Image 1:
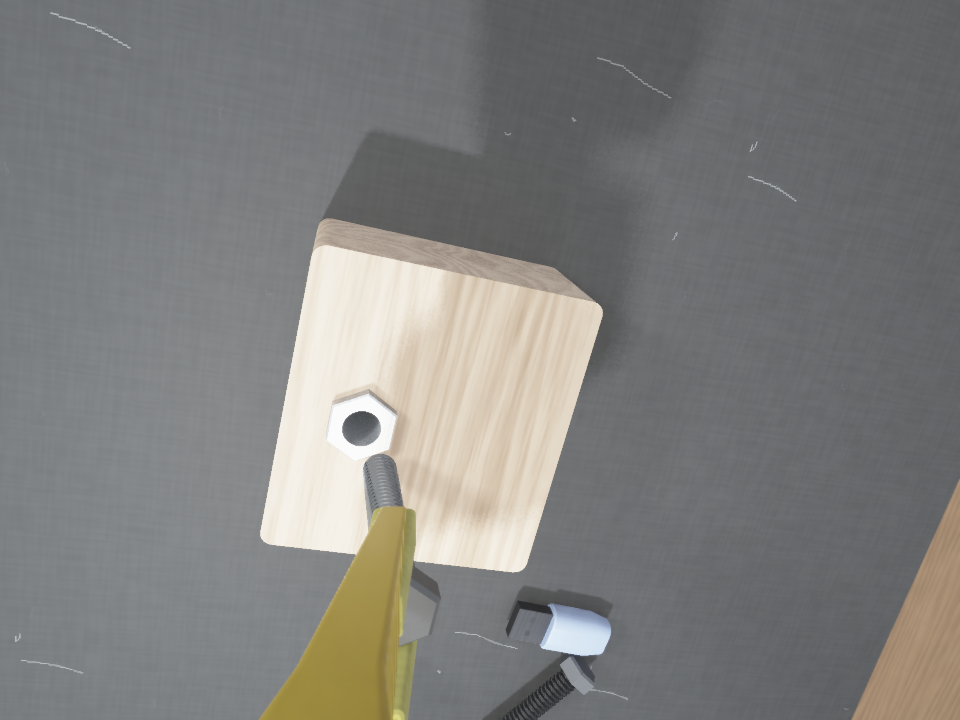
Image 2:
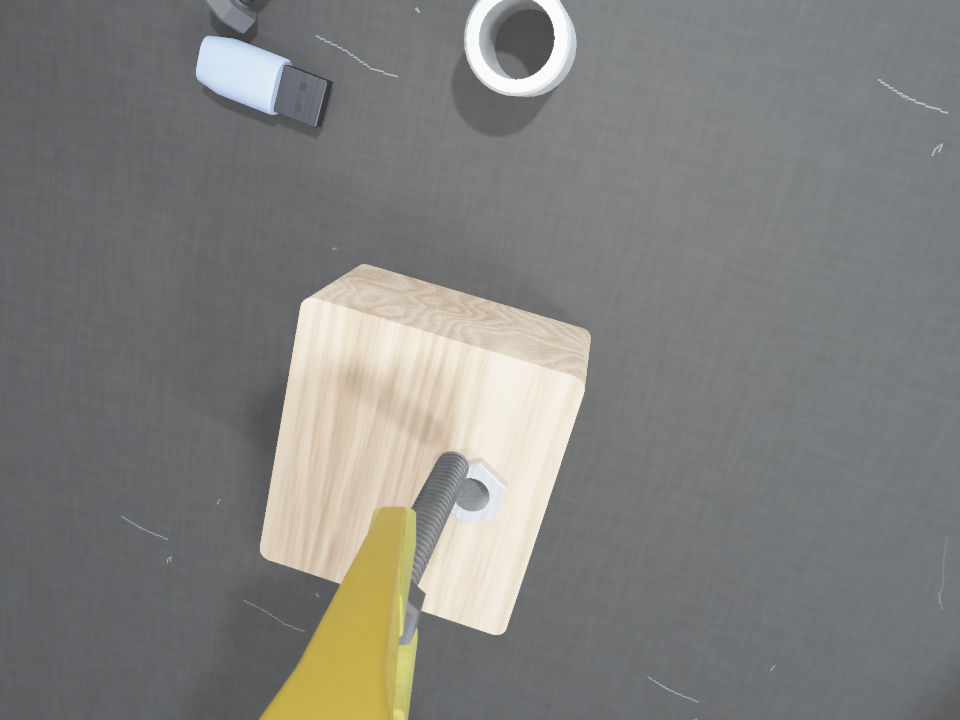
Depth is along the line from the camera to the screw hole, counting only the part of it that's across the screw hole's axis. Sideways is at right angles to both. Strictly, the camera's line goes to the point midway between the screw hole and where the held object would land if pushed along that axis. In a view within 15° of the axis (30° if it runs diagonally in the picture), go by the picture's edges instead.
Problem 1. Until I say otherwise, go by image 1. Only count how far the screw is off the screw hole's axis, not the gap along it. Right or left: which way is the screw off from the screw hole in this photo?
It's off to the right.

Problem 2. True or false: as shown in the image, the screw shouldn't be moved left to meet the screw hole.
False

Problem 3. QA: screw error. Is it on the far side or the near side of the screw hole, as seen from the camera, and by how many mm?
Far side, 9 mm

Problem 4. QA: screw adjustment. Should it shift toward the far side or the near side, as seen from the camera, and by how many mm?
Near side, 9 mm
